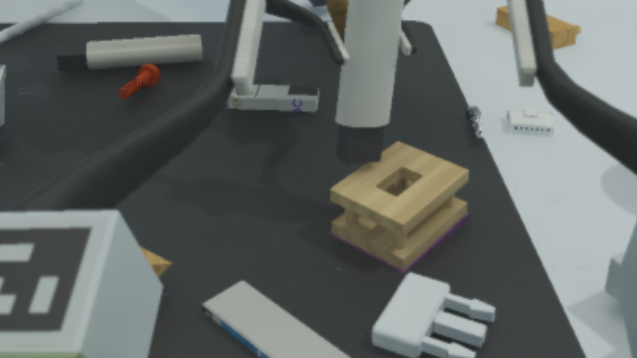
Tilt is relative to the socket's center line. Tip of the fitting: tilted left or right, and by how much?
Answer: Left by 8°
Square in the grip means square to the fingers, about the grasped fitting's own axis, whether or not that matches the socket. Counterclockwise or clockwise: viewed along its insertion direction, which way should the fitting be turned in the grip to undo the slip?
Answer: It should be turned clockwise in the grip.
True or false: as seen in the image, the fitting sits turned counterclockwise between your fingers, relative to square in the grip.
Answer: True
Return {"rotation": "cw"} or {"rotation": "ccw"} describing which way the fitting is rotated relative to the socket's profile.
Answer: {"rotation": "cw"}
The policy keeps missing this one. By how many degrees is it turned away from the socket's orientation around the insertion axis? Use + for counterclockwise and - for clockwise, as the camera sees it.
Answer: -23°
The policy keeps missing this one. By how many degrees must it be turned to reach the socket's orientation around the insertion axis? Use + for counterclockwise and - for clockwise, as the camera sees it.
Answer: 23°
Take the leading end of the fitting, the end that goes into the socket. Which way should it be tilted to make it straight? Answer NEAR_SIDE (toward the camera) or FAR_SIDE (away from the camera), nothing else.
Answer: FAR_SIDE
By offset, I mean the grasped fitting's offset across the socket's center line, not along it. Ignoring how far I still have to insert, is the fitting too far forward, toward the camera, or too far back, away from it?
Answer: It's too far back.
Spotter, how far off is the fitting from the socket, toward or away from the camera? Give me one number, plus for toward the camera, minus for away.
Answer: -8.9 mm
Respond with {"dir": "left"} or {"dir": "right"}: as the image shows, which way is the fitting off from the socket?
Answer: {"dir": "left"}
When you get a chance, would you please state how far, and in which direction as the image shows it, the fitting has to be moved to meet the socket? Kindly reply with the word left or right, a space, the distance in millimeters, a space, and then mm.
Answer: right 15.2 mm
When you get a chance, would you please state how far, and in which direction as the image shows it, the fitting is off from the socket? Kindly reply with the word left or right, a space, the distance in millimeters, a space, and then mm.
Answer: left 15.2 mm
